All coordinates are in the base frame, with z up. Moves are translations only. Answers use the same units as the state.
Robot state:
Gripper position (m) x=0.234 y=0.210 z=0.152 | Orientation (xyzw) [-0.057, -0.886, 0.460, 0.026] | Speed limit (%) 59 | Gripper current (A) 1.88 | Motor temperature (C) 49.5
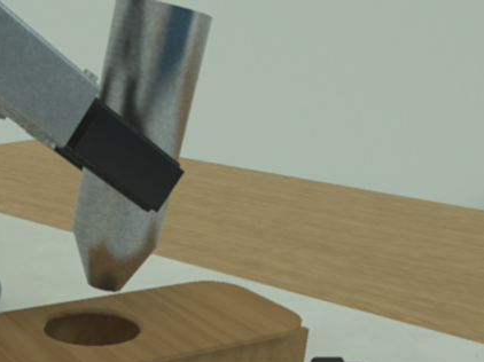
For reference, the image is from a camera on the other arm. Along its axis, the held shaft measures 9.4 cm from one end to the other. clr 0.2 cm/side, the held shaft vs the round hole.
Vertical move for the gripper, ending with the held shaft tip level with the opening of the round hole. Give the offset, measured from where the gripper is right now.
x=0.000 y=0.000 z=-0.012
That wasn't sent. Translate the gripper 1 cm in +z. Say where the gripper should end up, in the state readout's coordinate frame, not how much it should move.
x=0.234 y=0.210 z=0.162
